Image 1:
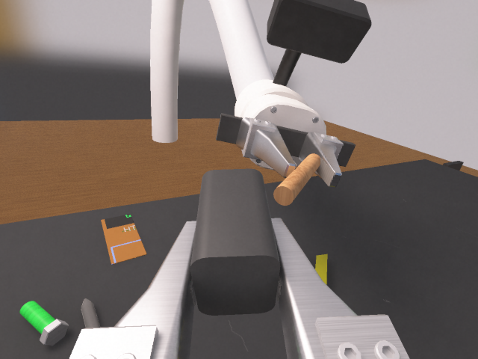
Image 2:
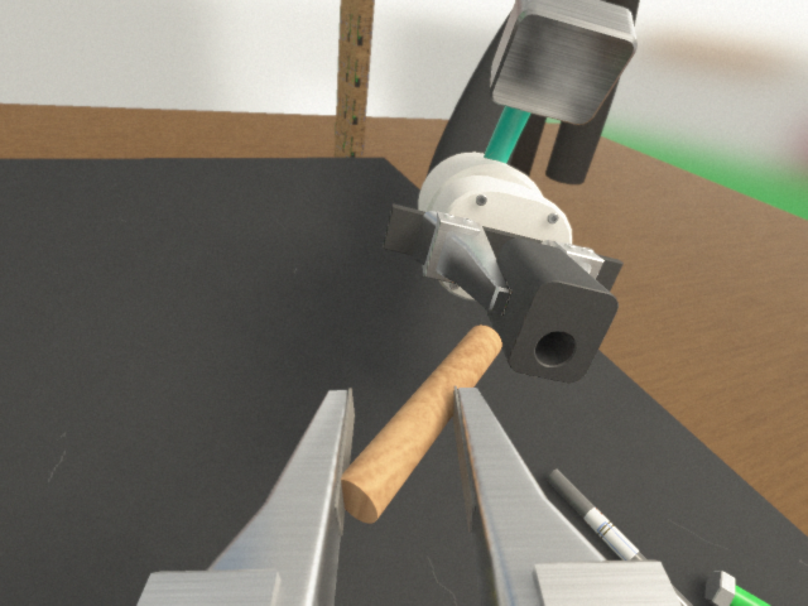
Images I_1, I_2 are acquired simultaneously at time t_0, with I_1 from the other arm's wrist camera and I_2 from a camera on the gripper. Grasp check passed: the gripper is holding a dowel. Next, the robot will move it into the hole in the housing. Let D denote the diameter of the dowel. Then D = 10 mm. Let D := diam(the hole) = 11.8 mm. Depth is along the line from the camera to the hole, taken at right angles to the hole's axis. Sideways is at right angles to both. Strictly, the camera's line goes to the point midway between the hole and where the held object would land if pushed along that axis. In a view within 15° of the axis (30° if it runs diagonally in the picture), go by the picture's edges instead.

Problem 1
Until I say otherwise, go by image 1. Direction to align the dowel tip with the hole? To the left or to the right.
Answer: left

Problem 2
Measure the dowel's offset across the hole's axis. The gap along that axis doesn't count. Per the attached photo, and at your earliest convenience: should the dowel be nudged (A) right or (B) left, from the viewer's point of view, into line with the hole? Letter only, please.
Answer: B

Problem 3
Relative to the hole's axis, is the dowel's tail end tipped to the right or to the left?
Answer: right

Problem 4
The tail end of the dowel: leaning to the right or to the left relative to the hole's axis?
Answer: right

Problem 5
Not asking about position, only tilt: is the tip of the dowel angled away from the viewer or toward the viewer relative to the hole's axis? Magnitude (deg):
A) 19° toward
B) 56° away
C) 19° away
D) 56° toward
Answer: A

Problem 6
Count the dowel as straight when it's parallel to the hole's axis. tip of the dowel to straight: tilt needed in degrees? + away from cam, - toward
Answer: +19°
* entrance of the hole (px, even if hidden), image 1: (233, 207)
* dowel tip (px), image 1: (283, 196)
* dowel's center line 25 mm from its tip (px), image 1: (298, 178)
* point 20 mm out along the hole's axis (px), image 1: (232, 181)
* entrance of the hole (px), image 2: (555, 349)
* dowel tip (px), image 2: (484, 341)
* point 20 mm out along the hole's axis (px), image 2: (580, 388)
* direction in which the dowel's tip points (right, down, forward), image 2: [0.53, -0.42, 0.73]
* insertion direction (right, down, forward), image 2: [-0.01, -0.41, 0.91]
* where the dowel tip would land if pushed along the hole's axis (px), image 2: (481, 331)
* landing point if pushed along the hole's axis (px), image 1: (285, 204)

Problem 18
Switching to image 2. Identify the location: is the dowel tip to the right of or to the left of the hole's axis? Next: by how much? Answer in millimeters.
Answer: 17 mm left
